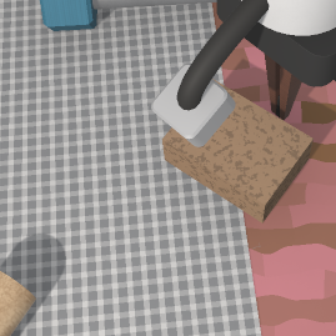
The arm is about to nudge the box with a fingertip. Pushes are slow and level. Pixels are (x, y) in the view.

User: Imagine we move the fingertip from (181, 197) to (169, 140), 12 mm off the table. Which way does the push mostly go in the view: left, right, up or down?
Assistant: up

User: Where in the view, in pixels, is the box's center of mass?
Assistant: (237, 149)

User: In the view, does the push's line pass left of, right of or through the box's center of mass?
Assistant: Left of it

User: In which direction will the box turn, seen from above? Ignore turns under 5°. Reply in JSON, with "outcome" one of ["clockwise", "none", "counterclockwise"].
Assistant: {"outcome": "clockwise"}
